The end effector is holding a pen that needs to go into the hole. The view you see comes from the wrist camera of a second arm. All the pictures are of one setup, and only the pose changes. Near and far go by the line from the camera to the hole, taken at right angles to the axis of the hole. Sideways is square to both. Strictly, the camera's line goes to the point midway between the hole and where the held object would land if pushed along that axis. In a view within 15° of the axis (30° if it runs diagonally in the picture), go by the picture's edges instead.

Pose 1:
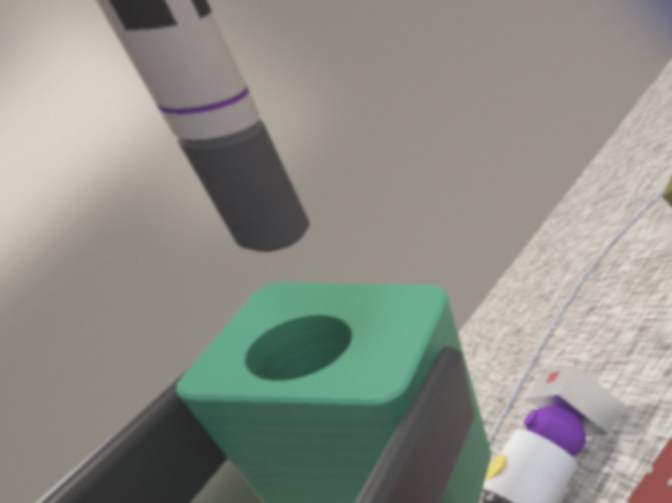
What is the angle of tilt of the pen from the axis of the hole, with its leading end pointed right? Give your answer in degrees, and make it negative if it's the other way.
+1

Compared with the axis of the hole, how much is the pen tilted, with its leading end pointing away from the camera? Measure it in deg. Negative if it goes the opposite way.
0
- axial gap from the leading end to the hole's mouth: 26 mm

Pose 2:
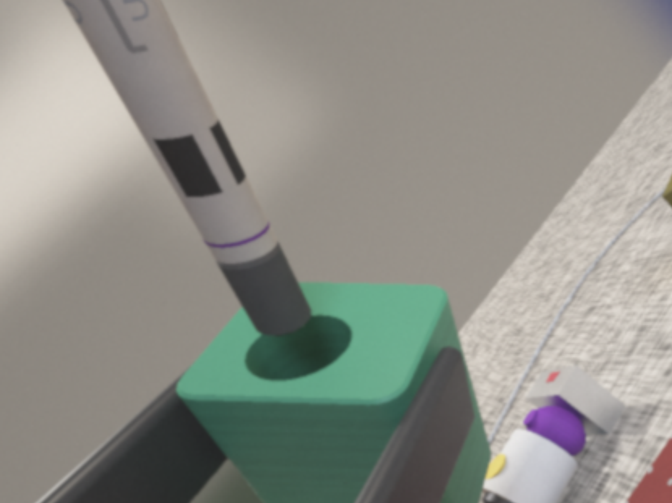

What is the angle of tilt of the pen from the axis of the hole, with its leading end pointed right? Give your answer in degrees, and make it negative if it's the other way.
0

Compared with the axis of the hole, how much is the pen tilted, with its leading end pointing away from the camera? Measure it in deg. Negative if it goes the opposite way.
0
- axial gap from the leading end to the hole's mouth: 4 mm

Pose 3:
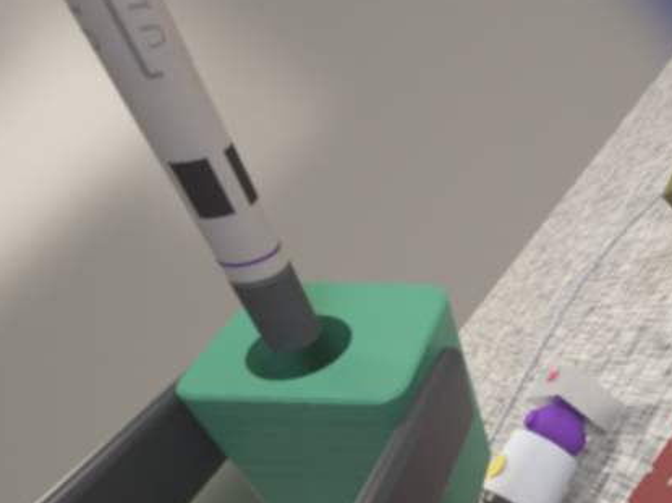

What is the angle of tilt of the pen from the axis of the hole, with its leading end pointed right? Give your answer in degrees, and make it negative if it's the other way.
0

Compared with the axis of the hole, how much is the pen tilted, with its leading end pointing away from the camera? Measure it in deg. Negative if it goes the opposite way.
0
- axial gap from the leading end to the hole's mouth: 1 mm

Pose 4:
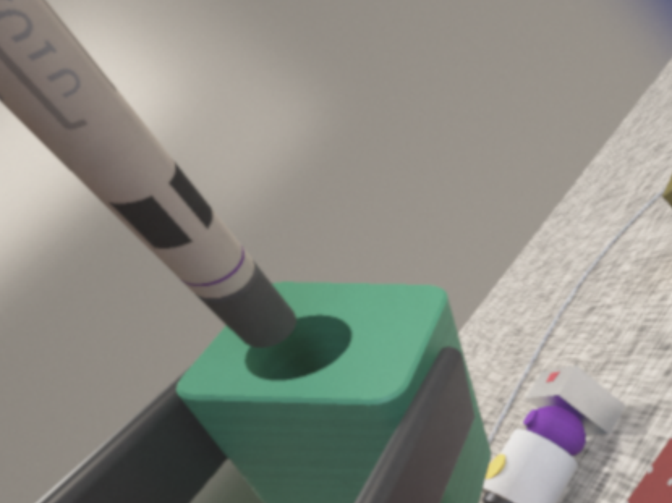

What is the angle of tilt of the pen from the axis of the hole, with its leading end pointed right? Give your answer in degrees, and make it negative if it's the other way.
+8

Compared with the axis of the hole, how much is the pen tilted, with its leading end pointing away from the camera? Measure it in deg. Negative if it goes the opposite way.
+16
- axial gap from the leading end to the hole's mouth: 4 mm
